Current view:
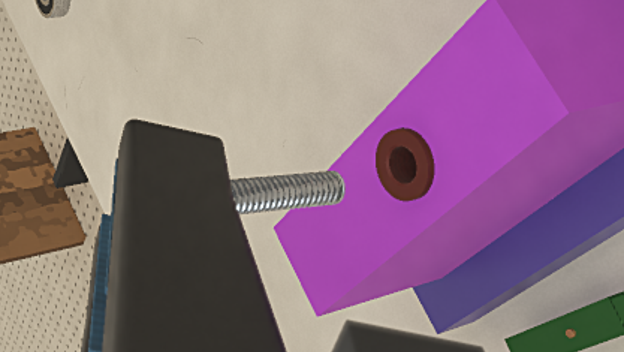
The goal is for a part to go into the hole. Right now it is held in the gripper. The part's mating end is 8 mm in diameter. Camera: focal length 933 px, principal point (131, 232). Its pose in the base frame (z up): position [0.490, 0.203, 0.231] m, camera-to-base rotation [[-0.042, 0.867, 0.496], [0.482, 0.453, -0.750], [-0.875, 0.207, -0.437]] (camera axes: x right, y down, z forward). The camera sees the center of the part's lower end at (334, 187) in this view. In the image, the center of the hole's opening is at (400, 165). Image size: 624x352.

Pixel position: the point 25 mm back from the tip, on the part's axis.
(247, 195)
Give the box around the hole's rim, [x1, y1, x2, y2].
[387, 146, 414, 184]
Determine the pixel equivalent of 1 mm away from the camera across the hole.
2.9
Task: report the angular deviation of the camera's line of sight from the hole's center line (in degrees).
48°
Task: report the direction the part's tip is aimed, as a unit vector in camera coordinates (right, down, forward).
[0.86, -0.10, 0.50]
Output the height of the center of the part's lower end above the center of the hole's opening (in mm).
25.6 mm
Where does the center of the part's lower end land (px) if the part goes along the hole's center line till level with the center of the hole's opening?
(417, 167)
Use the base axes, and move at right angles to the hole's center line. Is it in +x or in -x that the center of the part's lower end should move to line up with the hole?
+x
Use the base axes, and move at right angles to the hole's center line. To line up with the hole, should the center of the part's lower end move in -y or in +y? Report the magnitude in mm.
-y, 5.2 mm
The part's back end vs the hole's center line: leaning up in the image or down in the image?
Up
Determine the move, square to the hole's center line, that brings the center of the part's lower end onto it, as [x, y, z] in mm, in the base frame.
[1.7, -5.2, 0.0]
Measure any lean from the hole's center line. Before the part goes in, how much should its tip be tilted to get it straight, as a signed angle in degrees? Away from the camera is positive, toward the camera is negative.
-4°
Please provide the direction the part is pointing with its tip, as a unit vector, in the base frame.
[0.13, 0.00, -0.99]
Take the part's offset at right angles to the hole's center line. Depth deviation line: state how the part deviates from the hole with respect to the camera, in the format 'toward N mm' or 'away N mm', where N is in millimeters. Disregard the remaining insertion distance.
toward 5.3 mm
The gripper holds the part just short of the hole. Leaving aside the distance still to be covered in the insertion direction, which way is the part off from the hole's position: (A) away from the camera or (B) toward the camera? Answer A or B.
B
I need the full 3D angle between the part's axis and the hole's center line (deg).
7°
